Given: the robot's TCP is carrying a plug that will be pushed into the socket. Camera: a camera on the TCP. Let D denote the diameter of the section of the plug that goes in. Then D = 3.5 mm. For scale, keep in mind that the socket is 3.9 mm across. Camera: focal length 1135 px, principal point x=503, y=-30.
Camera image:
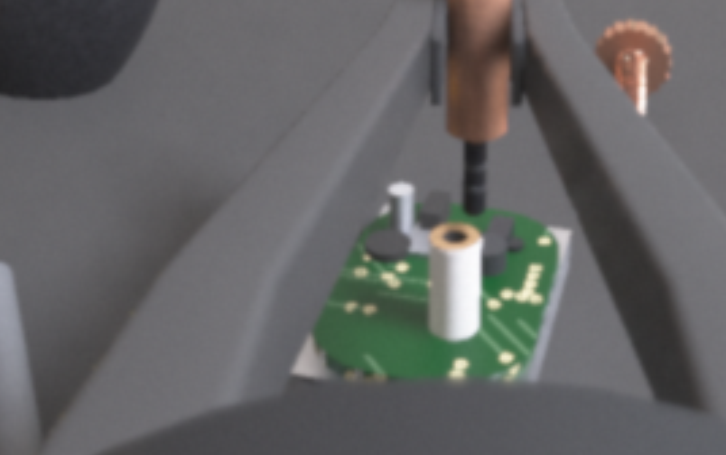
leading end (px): x=473, y=212
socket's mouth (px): x=455, y=237
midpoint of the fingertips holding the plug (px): x=478, y=10
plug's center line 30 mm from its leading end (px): x=478, y=23
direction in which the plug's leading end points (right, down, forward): [-0.03, 0.94, 0.33]
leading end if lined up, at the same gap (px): x=455, y=221
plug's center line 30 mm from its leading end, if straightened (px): x=478, y=22
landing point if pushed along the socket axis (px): x=473, y=227
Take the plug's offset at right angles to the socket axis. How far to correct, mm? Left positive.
2.6 mm
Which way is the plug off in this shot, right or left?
It's off to the right.
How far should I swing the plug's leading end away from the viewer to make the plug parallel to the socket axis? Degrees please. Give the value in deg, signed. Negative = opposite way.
-0.5
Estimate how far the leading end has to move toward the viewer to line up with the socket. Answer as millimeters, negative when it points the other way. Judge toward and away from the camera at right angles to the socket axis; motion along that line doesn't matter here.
2.7
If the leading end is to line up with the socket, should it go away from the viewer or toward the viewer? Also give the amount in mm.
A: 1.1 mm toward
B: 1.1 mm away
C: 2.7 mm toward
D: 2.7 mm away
C
